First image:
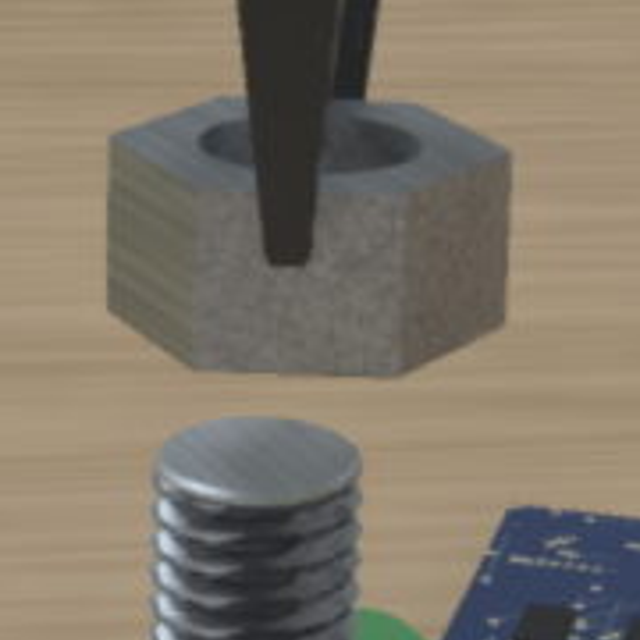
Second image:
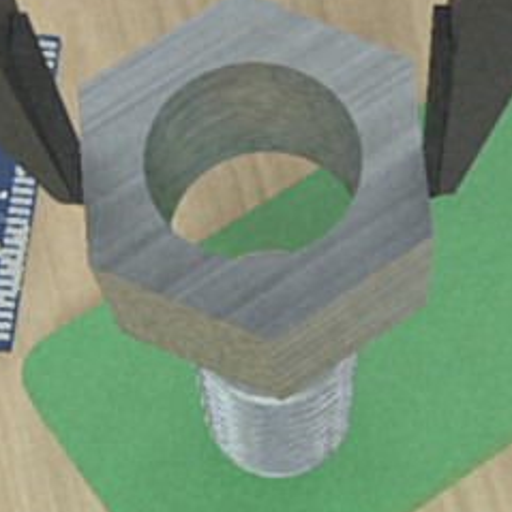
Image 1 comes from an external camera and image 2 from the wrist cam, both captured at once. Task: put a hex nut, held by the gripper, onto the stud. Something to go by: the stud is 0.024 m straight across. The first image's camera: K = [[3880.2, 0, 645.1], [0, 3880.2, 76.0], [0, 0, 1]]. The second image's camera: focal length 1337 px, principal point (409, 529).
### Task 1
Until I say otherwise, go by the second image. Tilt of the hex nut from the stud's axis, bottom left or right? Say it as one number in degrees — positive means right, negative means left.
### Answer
+3
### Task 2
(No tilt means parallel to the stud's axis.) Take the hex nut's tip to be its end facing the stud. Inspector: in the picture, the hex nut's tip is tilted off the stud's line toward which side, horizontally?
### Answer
Right
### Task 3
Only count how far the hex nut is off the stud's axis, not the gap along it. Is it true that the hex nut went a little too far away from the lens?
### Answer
Yes
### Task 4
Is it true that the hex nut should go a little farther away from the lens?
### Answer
No
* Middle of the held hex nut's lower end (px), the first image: (306, 319)
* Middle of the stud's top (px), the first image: (258, 453)
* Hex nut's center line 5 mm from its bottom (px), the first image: (307, 277)
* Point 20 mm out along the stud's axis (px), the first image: (261, 286)
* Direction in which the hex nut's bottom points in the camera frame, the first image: [-0.05, 0.97, 0.25]
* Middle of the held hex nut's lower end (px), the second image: (266, 239)
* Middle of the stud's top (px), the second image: (273, 324)
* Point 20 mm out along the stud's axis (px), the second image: (270, 262)
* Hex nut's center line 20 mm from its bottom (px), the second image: (253, 160)
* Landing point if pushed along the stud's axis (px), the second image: (269, 291)
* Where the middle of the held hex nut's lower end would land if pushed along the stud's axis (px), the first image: (302, 454)
